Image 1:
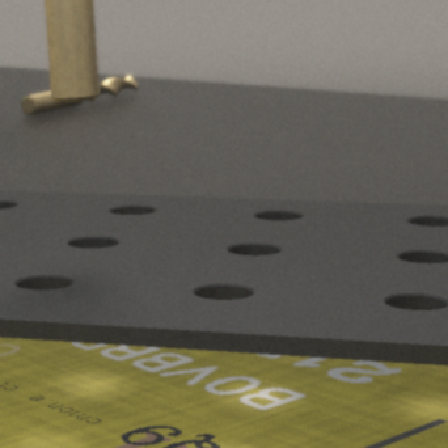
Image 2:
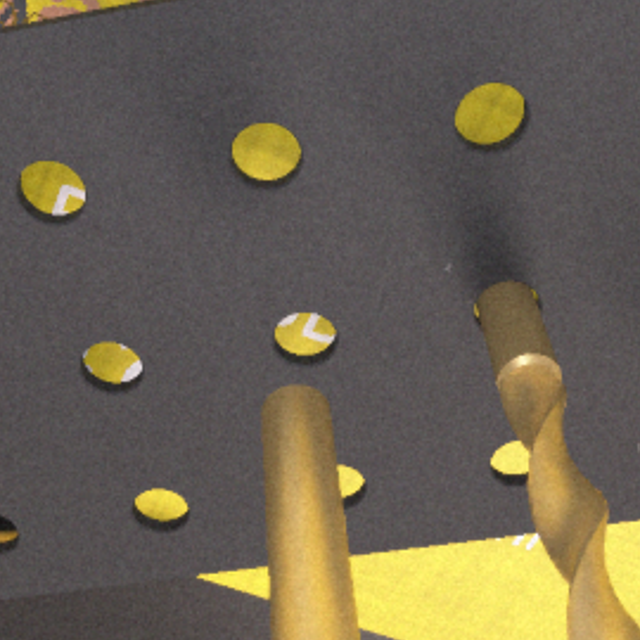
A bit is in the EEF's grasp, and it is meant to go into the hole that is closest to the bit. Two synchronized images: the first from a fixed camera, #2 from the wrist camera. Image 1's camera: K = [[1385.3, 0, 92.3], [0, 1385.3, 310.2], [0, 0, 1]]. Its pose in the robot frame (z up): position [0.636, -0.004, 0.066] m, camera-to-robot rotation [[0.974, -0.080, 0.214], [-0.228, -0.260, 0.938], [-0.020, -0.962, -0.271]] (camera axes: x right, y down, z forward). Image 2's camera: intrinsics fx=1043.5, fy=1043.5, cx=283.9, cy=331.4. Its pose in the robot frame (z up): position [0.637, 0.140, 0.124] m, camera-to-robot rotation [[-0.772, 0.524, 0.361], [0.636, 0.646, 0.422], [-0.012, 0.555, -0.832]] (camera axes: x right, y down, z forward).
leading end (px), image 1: [75, 100]
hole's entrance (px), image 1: [93, 242]
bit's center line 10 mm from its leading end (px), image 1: [71, 29]
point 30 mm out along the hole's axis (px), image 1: [89, 42]
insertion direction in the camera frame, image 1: [0.02, 0.96, 0.27]
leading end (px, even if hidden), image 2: [295, 407]
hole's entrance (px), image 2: [305, 340]
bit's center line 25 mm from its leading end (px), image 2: [312, 600]
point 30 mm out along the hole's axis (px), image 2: [306, 511]
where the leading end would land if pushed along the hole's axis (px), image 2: [296, 291]
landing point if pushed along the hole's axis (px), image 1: [79, 252]
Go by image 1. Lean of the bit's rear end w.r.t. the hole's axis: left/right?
left
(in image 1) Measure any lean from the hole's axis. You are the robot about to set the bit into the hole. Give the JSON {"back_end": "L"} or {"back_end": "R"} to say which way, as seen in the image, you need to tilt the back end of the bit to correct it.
{"back_end": "R"}
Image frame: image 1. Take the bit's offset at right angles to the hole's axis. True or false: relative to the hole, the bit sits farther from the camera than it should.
False
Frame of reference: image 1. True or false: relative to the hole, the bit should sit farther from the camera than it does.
True
